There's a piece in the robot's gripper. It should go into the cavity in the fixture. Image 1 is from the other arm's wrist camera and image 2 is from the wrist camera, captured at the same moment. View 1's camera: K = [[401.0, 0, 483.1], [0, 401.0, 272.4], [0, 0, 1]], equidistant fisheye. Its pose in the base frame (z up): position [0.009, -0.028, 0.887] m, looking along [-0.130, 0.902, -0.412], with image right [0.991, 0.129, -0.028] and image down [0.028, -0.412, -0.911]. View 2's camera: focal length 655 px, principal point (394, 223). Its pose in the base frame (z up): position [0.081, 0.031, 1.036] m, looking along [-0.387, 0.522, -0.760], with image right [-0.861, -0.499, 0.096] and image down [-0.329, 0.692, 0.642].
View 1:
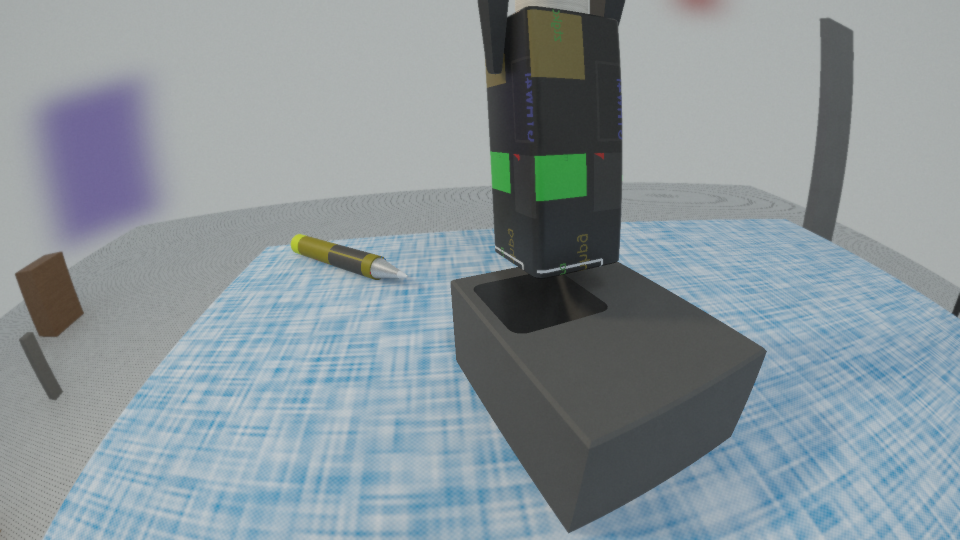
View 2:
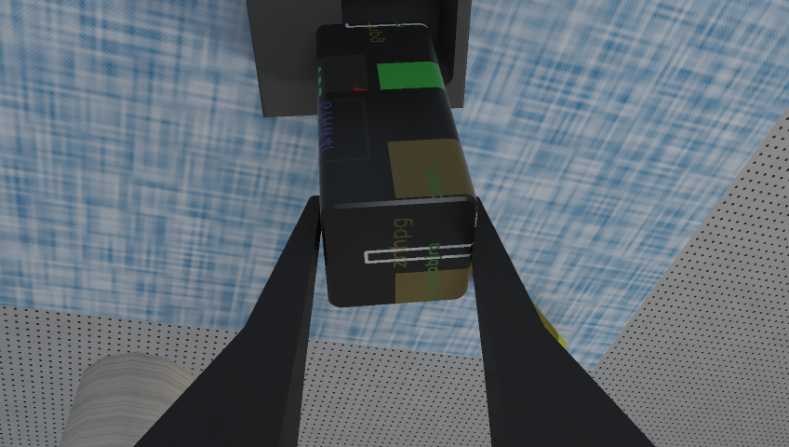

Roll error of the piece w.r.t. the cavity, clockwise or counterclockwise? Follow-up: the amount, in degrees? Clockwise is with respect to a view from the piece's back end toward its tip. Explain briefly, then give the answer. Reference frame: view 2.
Across its tip, its midline runs from (321, 74) to (424, 69)
Matched to the cavity, that would run from (321, 74) to (424, 69)
So it's rolled about 0°
=> 0 deg
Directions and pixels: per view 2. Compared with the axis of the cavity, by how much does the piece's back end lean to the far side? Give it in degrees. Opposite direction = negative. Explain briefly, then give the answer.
Tip at (373, 71)
50 mm back along its center line: (385, 161)
If it were straight, that would be at (385, 152)
The difference has a component of 9.1 px to the far side
At about 2.84 px/mm, that's 9.1 / 2.84 = 3.2 mm
Its back end leans asin(3.2 / 50) = 4° that way, so its tip points to the near side
=> 4
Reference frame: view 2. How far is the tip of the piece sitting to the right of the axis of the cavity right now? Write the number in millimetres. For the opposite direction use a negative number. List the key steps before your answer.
Tip at (373, 71), cavity at (399, 38)
Gap along the axis ≈ 12.5 mm
Pushed straight in, it lands at (370, 55)
Its miss has a component of 32.1 px left
Scale that way ≈ 2.78 px/mm
Offset = 32.1 / 2.78 = 11.5 mm
=> -11.5
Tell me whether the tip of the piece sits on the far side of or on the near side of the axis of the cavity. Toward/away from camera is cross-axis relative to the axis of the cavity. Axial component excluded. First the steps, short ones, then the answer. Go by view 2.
View 2: tip at (373, 71), cavity at (399, 38)
View 1: tip at (555, 256), cavity at (538, 297)
Let g be the gap along the axis, d the offset away from view 2's camera, and s the offset to the right in view 2
s ≈ -11.5 mm
In view 2 it looks 8.6 mm out along the axis: 0.42 g + 0.9 d + 0.05 s = 8.6
In view 1 it looks 16.1 mm out along the axis: 0.88 g + 0.36 d - 0.3 s = 16.1
Solving: g = 12.6 mm, d = 4.3 mm
=> far side
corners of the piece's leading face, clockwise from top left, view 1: (494, 251), (567, 238), (620, 261), (538, 280)
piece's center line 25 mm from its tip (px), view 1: (555, 192)
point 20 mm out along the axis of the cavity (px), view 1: (540, 247)
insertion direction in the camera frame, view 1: [0.03, 0.91, 0.41]
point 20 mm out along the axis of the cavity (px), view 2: (406, 64)
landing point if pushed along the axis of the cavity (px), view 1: (553, 285)
